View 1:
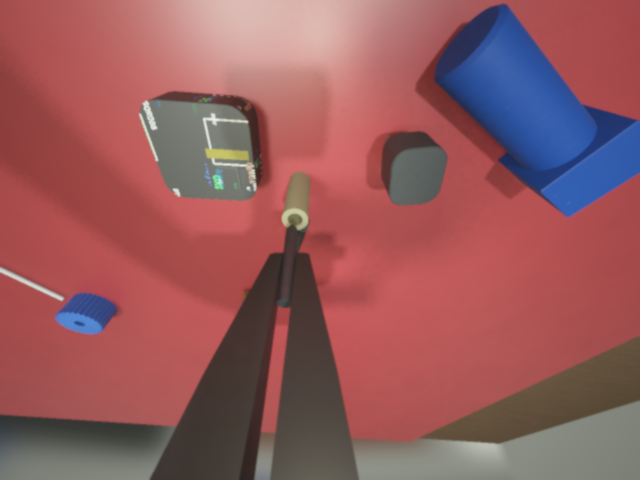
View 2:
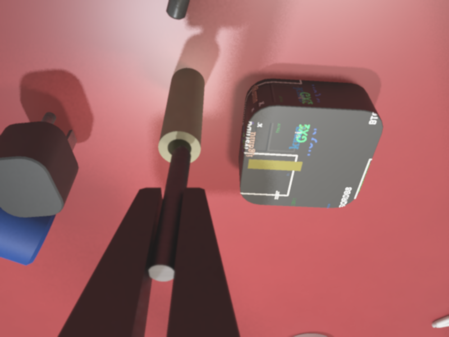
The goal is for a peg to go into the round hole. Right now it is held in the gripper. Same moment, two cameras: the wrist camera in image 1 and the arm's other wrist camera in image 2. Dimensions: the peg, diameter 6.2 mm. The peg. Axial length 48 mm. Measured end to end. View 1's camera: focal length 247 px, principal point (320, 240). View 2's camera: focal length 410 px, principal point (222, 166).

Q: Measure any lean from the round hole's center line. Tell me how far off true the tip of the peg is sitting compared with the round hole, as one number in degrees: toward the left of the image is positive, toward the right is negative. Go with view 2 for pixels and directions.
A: -2°
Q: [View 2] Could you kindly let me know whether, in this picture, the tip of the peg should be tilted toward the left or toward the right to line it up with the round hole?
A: The tip should be tilted toward the left.
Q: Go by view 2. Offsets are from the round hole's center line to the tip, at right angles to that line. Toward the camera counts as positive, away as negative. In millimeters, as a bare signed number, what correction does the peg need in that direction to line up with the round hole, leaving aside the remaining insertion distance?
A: -2.5
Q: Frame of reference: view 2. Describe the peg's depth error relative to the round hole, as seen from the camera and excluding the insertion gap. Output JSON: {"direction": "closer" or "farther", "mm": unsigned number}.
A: {"direction": "closer", "mm": 2.5}
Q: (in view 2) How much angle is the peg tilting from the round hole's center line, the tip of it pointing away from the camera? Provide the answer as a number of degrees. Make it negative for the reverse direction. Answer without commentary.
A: 1
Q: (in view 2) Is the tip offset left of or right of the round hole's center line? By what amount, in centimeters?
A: right, 0.10 cm
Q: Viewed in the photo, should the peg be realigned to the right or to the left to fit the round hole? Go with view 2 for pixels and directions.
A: Left
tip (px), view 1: (292, 226)
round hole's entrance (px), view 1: (295, 219)
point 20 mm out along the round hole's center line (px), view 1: (291, 244)
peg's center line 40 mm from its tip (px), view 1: (286, 287)
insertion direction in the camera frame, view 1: [0.00, -0.65, 0.76]
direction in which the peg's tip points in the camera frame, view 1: [-0.03, -0.66, 0.75]
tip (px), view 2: (182, 148)
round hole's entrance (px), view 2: (179, 148)
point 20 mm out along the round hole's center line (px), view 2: (174, 190)
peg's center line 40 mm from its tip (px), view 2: (166, 246)
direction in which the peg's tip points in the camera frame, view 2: [0.03, -0.64, 0.77]
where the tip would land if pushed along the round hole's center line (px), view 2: (183, 143)
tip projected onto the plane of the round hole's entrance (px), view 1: (292, 223)
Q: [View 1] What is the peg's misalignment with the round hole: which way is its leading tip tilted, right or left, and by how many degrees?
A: Left, 2 degrees
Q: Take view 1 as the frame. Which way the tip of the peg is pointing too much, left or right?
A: It points too much to the left.
